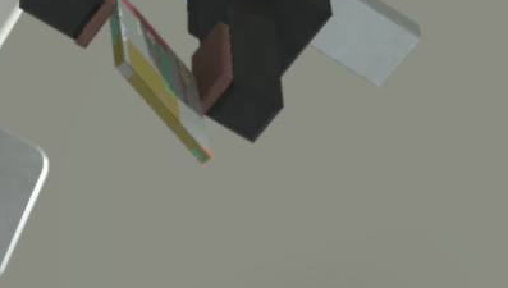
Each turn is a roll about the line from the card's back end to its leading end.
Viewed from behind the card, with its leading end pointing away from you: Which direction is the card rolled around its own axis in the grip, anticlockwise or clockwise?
Anticlockwise
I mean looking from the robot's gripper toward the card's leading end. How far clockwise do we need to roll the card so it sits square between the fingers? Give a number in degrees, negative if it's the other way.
+19
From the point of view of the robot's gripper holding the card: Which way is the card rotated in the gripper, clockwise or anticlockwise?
Anticlockwise
